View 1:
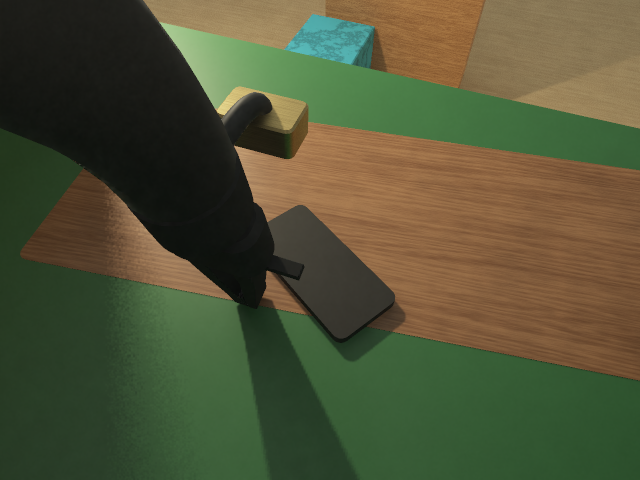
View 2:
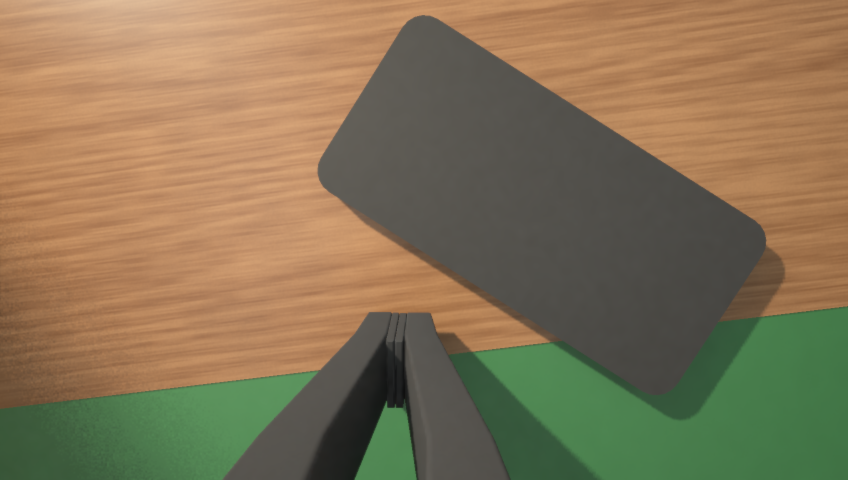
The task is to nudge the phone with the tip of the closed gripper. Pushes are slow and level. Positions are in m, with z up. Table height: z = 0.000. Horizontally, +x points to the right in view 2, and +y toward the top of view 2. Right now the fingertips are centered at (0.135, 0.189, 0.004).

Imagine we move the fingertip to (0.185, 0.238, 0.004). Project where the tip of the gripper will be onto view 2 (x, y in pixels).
(543, 202)

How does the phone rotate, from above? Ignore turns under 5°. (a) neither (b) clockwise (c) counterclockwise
a
